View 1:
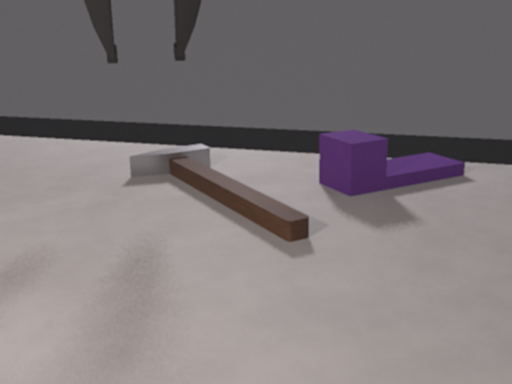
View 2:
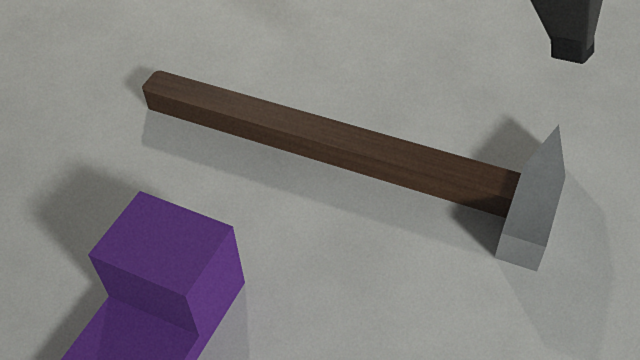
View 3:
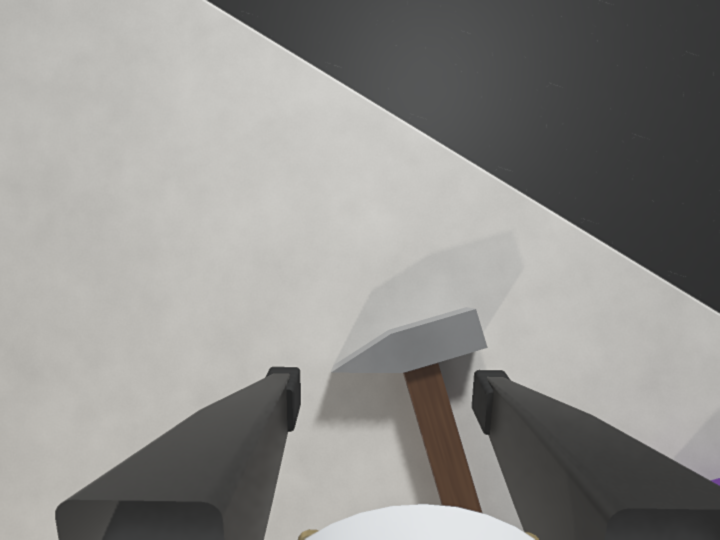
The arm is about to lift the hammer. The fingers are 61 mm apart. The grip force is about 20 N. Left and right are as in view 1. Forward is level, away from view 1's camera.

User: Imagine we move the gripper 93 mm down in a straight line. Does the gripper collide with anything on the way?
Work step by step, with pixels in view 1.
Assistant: Path of the gripper's tip: (146, 59) to (152, 143)
Height above the table: 127 mm to 33 mm
Nothing is in the way.
Answer: No
